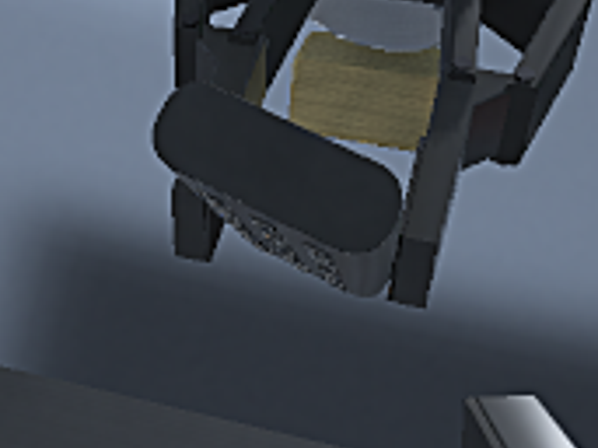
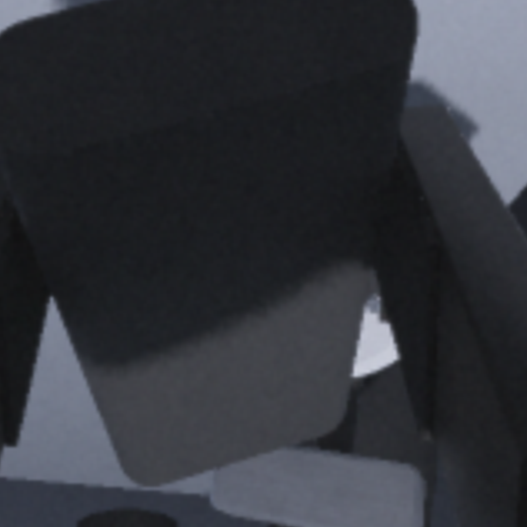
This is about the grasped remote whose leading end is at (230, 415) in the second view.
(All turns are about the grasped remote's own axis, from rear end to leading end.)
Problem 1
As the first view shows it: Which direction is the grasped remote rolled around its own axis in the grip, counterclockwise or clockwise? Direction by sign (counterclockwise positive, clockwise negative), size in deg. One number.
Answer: -15

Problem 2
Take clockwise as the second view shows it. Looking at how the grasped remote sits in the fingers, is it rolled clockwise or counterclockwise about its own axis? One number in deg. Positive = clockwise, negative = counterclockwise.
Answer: -15
